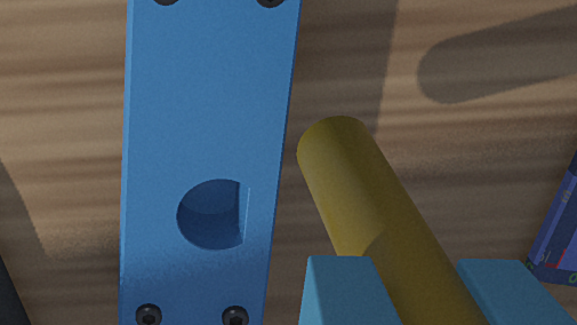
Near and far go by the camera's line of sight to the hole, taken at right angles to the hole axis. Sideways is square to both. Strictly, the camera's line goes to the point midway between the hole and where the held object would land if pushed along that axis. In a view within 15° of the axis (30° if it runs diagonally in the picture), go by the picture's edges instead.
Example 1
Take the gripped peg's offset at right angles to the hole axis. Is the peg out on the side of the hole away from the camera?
No
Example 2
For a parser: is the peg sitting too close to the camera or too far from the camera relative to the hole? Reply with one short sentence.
It is too close to the camera.
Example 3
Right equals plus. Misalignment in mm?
22.1 mm
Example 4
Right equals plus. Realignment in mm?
-22.1 mm
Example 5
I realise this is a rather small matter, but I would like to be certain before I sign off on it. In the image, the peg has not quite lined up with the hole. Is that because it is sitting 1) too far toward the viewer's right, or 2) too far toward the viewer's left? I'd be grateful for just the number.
1
